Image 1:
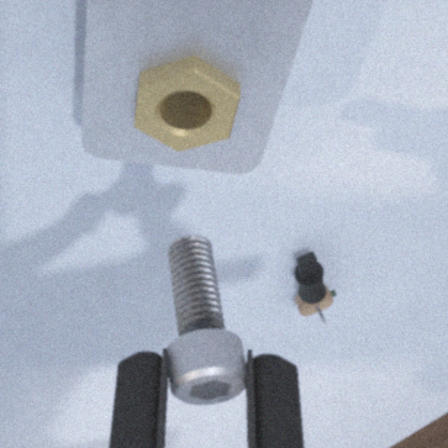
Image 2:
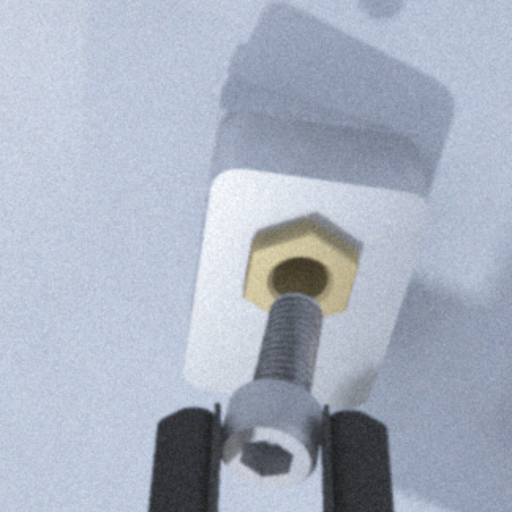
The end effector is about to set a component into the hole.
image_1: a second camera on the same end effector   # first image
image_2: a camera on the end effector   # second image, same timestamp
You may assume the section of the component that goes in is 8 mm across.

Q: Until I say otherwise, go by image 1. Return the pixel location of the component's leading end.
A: (189, 247)
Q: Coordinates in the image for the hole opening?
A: (185, 114)
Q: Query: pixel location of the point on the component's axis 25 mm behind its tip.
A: (208, 374)
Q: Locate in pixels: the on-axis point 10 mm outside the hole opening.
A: (184, 155)
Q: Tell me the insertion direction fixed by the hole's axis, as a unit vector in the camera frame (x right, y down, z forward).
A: [0.05, -0.82, 0.57]
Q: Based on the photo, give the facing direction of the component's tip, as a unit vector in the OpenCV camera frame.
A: [-0.10, -0.82, 0.56]
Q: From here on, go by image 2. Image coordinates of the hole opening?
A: (299, 282)
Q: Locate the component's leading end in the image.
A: (296, 313)
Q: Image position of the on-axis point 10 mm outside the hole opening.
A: (300, 322)
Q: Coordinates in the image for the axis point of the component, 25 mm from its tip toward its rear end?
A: (269, 442)
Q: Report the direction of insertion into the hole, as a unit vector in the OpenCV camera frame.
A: [0.05, -0.65, 0.76]
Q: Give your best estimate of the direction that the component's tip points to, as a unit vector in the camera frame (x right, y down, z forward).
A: [0.20, -0.63, 0.75]
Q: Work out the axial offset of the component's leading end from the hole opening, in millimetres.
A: 21 mm
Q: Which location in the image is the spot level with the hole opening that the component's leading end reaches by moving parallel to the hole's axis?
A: (295, 225)
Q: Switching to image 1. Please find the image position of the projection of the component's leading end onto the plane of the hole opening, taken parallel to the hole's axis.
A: (192, 158)
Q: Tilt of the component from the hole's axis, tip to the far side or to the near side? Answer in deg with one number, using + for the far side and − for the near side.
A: 0
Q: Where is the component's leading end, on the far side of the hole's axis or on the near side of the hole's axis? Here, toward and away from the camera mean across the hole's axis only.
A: Far side
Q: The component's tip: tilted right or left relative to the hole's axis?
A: Left
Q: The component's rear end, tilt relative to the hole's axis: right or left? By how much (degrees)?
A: Right, 8 deg
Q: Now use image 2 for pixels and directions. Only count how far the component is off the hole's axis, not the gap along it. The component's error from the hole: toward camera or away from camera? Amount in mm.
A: Toward camera, 12 mm.
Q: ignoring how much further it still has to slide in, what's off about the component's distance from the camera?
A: it's too close
